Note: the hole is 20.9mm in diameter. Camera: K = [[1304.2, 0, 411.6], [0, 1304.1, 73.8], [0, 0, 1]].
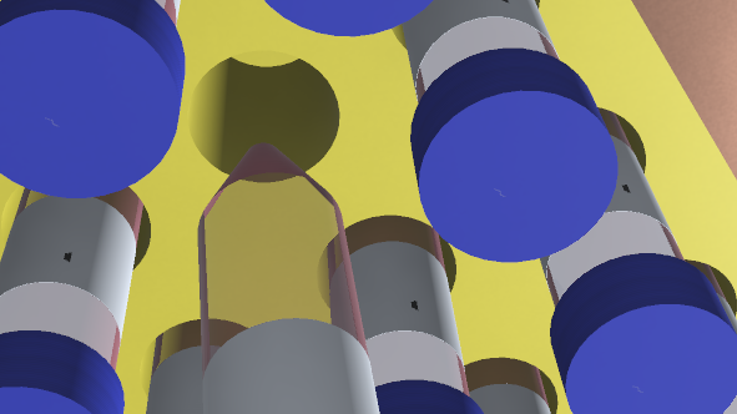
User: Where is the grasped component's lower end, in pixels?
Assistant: (262, 156)
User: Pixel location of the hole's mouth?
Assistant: (264, 118)
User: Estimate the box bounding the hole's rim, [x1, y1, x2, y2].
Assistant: [187, 50, 339, 182]
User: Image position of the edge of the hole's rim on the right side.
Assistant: (339, 119)
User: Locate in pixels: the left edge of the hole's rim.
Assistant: (187, 116)
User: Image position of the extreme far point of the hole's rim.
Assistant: (262, 182)
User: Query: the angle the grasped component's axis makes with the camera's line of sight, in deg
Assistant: 35 deg
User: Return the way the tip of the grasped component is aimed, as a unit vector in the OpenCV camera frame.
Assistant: [-0.16, -0.52, 0.84]
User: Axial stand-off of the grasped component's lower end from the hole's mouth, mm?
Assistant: 12.9 mm
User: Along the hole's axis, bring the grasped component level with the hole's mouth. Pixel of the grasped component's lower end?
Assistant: (263, 108)
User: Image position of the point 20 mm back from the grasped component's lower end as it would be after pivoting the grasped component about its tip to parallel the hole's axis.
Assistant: (260, 245)
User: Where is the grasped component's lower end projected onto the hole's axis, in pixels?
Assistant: (263, 166)
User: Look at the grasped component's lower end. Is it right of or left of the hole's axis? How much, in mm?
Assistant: left, 0.1 mm
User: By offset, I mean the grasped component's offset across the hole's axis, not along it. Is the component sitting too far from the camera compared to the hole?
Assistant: No
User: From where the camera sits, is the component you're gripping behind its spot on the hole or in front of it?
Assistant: In front
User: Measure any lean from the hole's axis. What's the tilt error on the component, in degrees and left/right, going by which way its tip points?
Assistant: 4° left
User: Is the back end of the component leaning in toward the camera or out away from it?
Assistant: away
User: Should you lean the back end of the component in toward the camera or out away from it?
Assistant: toward
